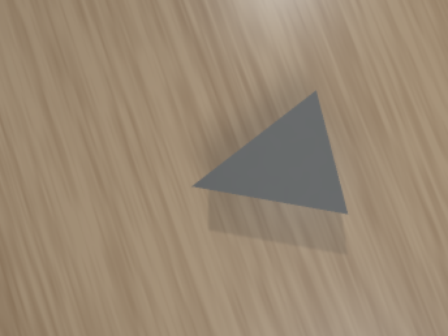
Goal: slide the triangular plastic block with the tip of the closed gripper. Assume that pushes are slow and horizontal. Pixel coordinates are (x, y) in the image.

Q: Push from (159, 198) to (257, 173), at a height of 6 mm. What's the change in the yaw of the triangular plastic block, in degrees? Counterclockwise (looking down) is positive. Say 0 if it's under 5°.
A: 0
